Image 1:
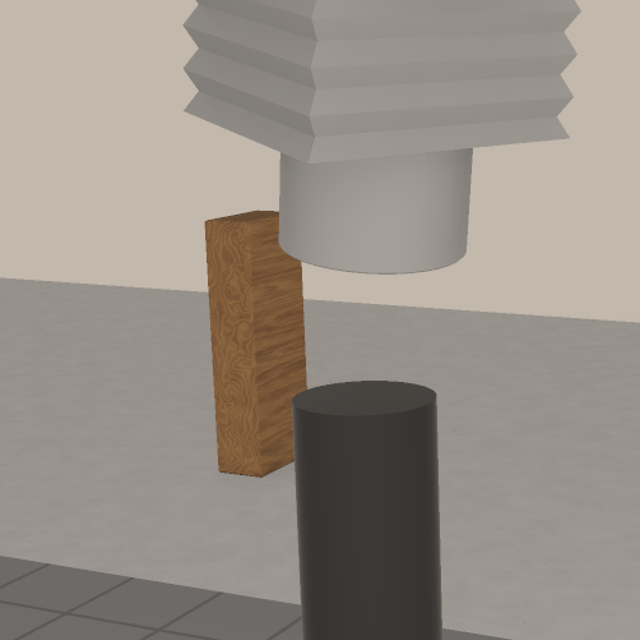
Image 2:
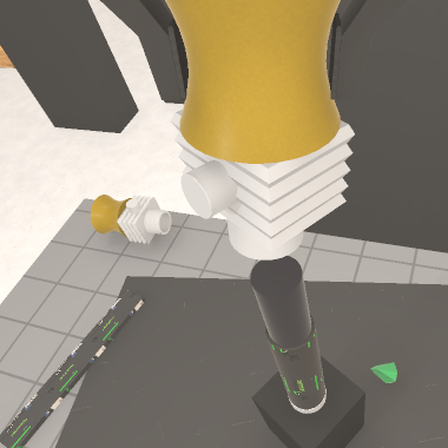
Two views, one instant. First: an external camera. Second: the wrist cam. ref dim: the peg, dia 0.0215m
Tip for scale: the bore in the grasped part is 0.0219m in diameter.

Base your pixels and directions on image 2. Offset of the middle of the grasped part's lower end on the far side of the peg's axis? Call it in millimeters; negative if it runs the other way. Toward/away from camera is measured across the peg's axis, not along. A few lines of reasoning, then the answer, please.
Image 2: leading end at (266, 234), peg at (276, 274)
Image 1: leading end at (373, 246), peg at (364, 397)
Let g be the gap along the axis, d the offset away from image 2's camera, and s the offset to the right in image 2
s ≈ 0.4 mm
In image 2 it looks 15.3 mm out along the axis: 0.61 g + 0.79 d = 15.3
In image 1 it looks 21.9 mm out along the axis: 0.97 g - 0.24 s = 21.9
Solving: g = 22.7 mm, d = 1.9 mm
Final answer: 1.9
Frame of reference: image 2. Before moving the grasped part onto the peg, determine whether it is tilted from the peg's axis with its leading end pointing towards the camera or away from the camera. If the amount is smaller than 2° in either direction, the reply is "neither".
Towards
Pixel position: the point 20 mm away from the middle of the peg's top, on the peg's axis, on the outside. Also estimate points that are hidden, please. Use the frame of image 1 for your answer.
(360, 264)
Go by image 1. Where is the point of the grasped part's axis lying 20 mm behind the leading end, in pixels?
(378, 110)
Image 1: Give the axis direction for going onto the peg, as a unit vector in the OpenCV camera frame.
[0.01, 0.98, 0.21]
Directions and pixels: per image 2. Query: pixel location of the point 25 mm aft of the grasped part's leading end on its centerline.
(263, 176)
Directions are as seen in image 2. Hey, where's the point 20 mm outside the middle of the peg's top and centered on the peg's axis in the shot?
(267, 243)
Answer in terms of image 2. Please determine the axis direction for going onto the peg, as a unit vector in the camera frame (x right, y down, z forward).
[0.13, 0.57, 0.81]
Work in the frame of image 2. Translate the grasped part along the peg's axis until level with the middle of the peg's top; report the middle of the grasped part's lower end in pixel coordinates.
(276, 270)
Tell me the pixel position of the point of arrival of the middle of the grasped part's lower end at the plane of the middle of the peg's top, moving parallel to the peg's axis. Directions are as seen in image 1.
(378, 397)
